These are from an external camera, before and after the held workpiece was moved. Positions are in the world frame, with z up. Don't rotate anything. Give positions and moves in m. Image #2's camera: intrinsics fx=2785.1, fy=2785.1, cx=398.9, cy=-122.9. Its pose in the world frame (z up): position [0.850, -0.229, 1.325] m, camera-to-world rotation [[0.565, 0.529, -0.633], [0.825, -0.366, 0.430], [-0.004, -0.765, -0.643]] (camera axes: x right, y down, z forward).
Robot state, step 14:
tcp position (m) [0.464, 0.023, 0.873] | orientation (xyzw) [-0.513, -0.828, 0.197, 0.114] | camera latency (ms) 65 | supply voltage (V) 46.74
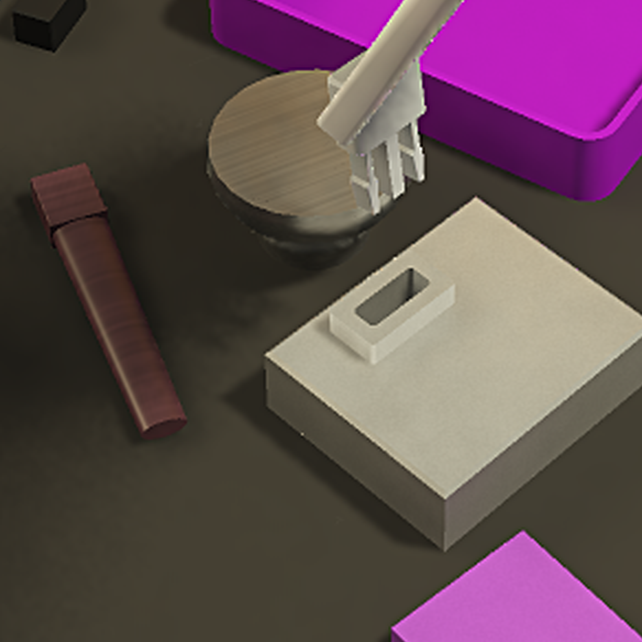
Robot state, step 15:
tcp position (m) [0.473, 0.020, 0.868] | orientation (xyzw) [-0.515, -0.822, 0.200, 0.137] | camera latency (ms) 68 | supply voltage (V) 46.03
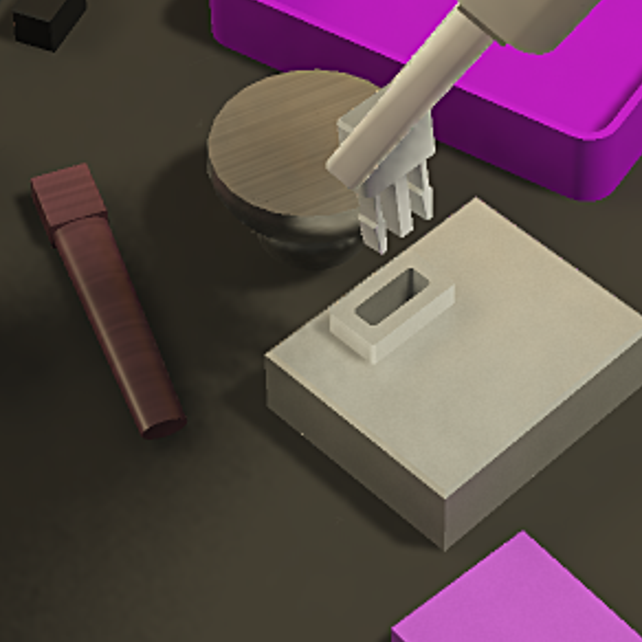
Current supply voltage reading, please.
46.03 V
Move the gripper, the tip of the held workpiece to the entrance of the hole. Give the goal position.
[0.471, 0.020, 0.842]
